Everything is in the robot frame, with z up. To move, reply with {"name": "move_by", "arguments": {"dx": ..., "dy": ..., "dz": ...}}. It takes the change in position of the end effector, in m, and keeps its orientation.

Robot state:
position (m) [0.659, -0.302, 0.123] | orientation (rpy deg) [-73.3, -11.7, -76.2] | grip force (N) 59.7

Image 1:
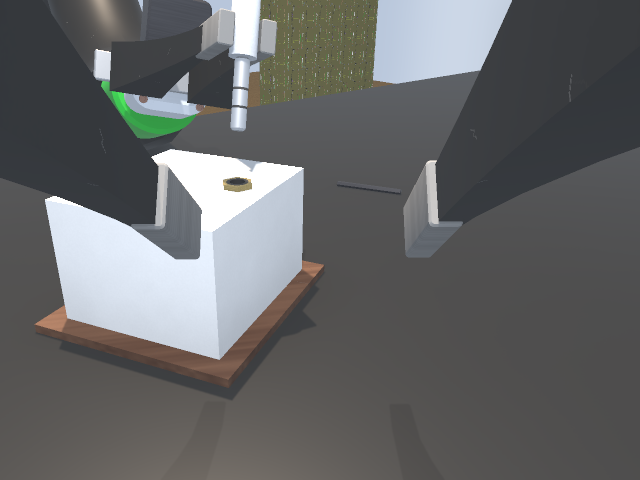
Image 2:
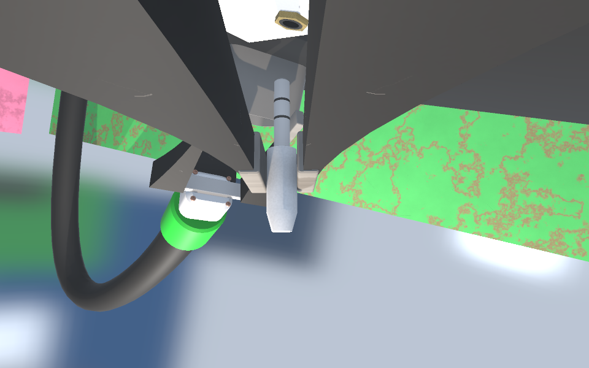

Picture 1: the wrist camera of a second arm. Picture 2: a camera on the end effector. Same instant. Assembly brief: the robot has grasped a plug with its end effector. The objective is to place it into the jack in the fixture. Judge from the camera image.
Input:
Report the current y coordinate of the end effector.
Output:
-0.302
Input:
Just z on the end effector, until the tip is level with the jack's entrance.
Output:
{"name": "move_by", "arguments": {"dx": 0.000, "dy": 0.000, "dz": -0.023}}
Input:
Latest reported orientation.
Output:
[-73.3, -11.7, -76.2]
